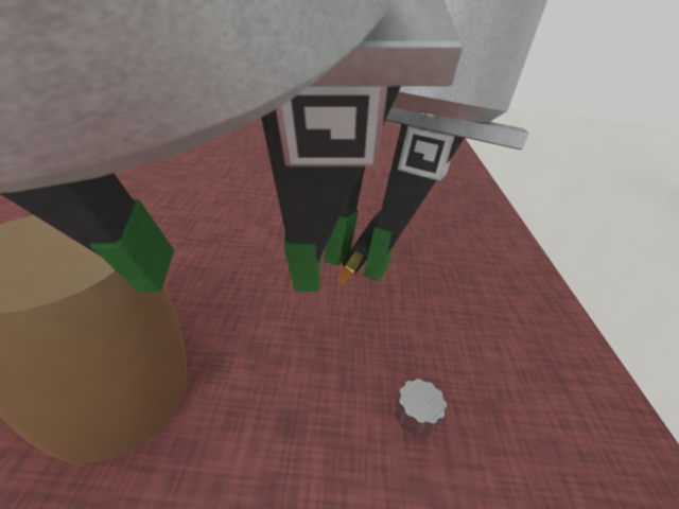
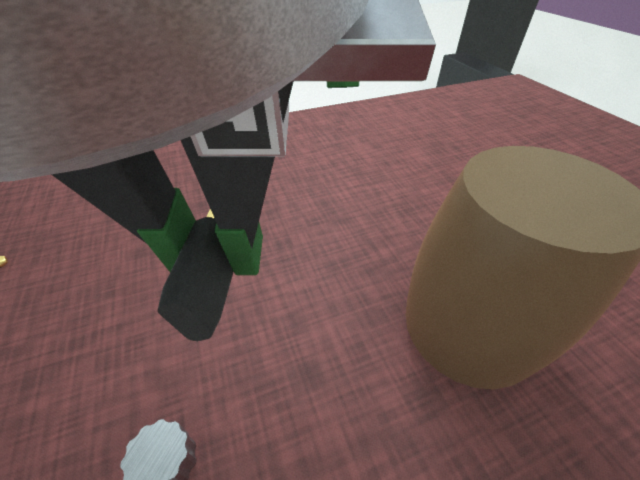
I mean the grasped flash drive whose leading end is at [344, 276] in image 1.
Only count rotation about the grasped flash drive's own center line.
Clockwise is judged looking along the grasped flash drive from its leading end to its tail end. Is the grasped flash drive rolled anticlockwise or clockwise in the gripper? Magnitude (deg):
Clockwise, 21°
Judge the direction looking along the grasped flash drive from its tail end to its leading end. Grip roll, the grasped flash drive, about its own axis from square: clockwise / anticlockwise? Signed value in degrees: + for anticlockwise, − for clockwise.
+21
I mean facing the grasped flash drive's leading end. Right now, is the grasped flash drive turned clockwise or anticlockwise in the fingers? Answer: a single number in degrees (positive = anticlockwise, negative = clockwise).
-21
